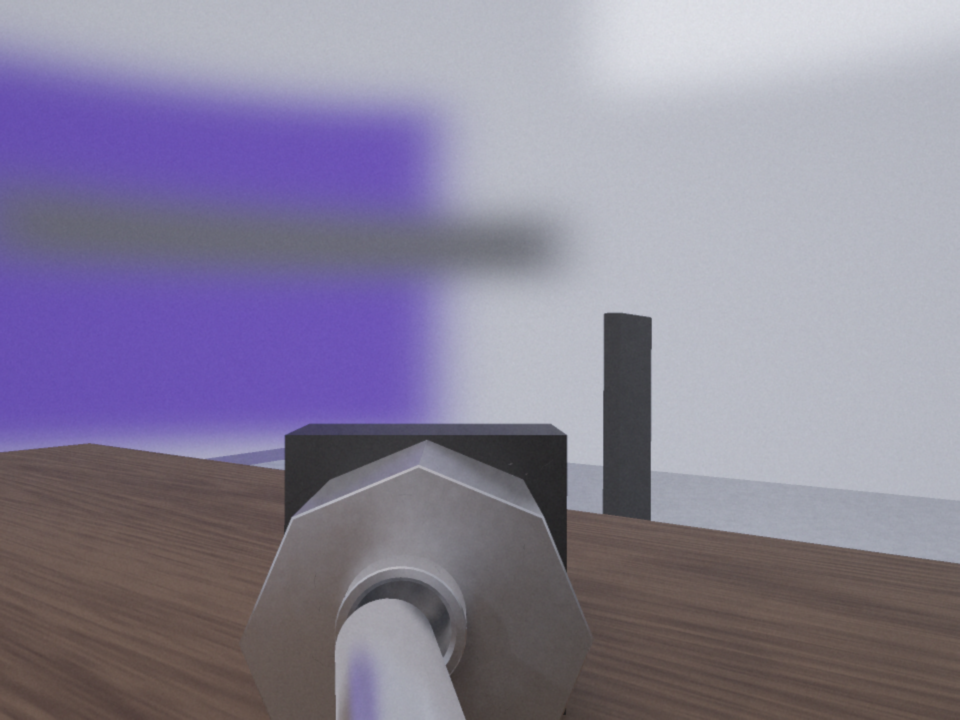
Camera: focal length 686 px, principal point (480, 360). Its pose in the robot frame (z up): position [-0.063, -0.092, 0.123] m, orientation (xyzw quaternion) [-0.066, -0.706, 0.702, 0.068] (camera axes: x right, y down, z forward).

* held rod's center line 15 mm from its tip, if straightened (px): (378, 678)
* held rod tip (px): (385, 647)
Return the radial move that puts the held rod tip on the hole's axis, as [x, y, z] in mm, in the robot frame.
[-2.8, 0.4, -0.3]
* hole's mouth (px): (400, 632)
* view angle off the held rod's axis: 24°
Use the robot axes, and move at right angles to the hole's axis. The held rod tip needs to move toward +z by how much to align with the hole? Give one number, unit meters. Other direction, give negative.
0.000
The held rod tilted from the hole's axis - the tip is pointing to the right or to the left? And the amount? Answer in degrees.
10° left
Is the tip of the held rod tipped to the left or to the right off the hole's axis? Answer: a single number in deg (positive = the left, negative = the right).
+10
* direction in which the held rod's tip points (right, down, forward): [-0.21, -0.01, 0.98]
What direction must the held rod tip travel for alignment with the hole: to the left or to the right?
right
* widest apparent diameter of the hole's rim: 102 px
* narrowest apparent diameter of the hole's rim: 100 px
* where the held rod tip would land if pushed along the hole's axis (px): (389, 632)
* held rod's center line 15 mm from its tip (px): (391, 677)
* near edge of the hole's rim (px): (411, 583)
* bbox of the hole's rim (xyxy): [350, 582, 451, 683]
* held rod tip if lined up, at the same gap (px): (397, 648)
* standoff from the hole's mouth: 0.009 m
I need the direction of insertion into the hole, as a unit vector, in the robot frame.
[-0.15, -0.99, 0.00]
